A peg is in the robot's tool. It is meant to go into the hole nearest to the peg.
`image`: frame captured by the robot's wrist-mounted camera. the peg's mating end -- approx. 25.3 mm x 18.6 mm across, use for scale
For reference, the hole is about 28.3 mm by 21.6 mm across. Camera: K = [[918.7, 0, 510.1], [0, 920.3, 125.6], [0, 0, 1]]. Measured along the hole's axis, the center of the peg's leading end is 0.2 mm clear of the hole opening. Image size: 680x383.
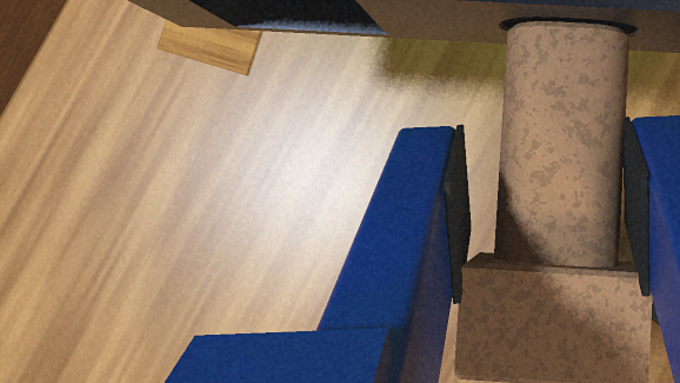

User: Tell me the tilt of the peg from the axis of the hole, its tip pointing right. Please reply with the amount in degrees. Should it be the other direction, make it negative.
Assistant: 0
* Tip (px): (568, 29)
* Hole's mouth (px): (569, 29)
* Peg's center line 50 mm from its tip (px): (555, 273)
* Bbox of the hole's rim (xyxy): [502, 17, 637, 39]
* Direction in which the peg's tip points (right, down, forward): [0.06, -0.99, 0.08]
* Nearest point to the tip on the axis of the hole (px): (569, 30)
